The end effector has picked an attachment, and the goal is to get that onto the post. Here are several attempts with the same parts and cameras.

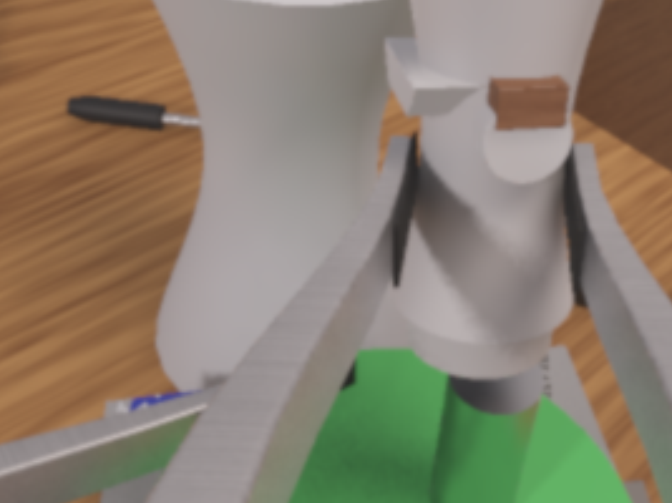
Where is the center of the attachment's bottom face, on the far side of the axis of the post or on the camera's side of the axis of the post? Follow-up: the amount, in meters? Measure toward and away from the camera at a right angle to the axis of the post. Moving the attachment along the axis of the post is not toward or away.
0.0023 m to the camera's side
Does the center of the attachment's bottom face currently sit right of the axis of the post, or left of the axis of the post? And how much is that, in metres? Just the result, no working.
0.0045 m left
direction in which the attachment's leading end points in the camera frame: [-0.07, 0.91, 0.41]

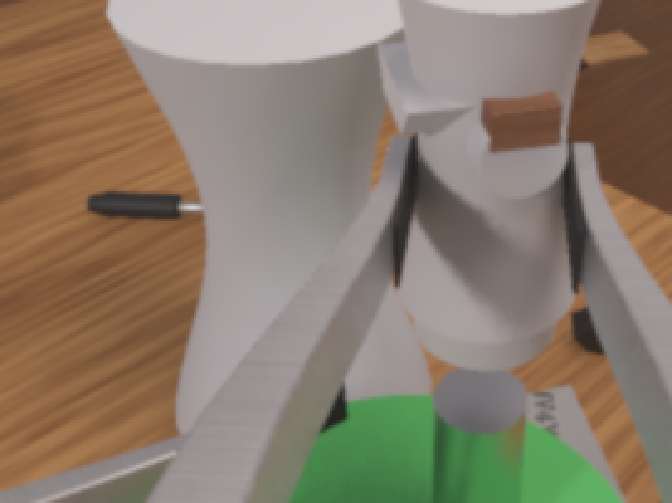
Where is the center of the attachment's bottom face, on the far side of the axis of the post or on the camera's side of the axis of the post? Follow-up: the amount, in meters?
0.0003 m to the camera's side
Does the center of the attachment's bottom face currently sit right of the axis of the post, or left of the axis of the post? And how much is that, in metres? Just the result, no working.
0.0003 m right
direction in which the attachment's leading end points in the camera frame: [-0.03, 0.85, 0.53]

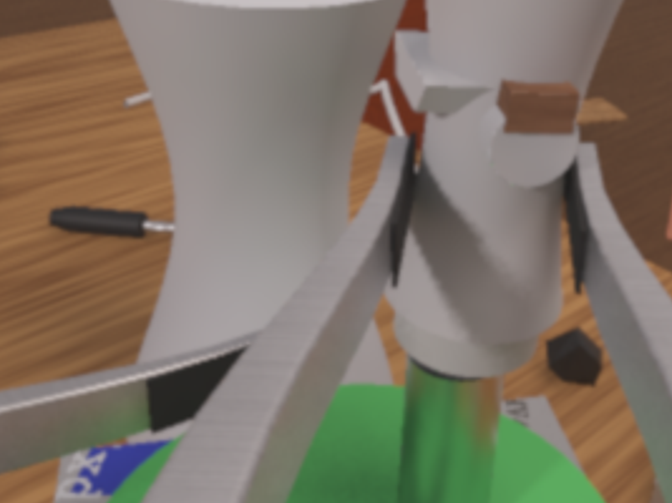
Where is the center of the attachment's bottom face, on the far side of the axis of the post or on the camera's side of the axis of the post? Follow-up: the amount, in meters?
0.0018 m to the camera's side
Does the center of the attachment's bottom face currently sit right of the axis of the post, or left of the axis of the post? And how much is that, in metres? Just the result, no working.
0.0012 m right
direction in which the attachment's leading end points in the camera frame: [-0.15, 0.90, 0.41]

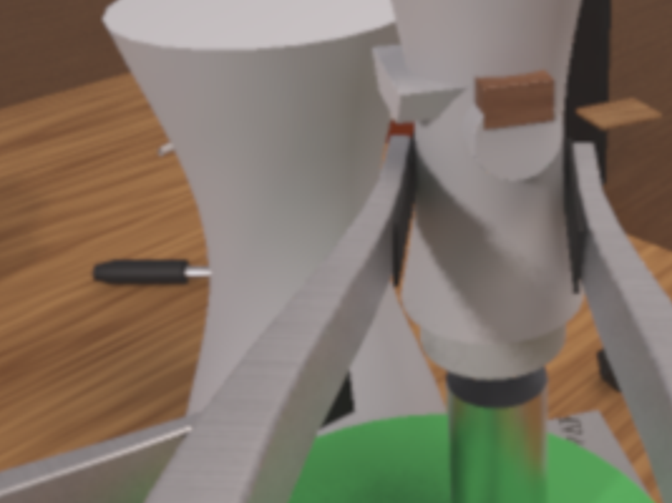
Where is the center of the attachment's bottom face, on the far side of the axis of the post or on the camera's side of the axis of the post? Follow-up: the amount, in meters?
0.0030 m to the far side
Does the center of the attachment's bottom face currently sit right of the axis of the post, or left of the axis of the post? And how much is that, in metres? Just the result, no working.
0.0005 m left
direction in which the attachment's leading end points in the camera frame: [0.02, 0.91, 0.40]
